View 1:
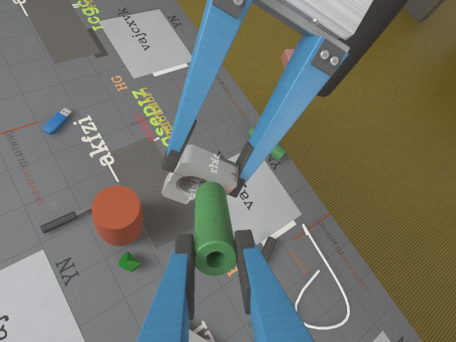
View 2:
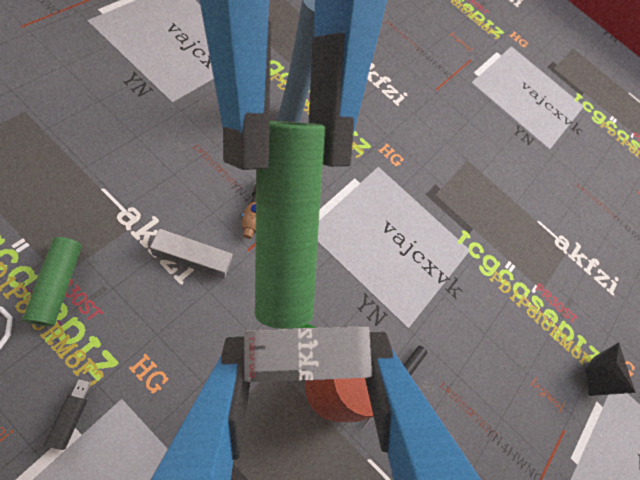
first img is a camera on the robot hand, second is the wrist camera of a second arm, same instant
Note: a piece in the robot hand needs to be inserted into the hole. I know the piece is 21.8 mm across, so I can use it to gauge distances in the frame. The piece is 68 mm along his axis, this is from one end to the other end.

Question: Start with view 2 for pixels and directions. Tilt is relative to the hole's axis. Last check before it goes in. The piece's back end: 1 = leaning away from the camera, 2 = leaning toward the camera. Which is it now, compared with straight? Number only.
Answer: 2
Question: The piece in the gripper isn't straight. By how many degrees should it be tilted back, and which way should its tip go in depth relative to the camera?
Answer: 30°, tip toward the camera
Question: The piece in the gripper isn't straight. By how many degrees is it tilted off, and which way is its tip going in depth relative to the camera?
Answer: 30°, tip away from the camera
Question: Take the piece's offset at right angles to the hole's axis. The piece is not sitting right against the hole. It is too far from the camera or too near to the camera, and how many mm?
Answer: Too near to the camera, by 6.0 mm.
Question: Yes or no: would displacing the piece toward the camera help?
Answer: No
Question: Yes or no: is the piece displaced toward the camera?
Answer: Yes
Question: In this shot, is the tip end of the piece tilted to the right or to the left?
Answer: It's tilted to the left.
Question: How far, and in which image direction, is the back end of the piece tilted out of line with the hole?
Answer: 4° to the right
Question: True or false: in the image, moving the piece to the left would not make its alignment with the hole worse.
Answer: False
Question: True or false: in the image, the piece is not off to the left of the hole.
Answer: False
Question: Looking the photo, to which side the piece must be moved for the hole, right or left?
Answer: Right
